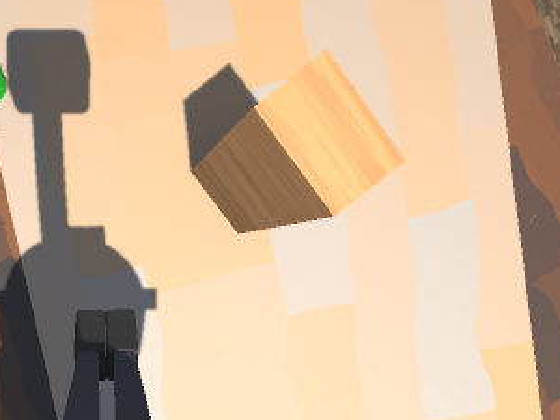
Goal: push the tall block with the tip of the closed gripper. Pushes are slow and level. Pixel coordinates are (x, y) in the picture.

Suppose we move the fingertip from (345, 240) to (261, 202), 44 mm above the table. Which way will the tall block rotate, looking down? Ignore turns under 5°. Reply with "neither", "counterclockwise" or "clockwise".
clockwise
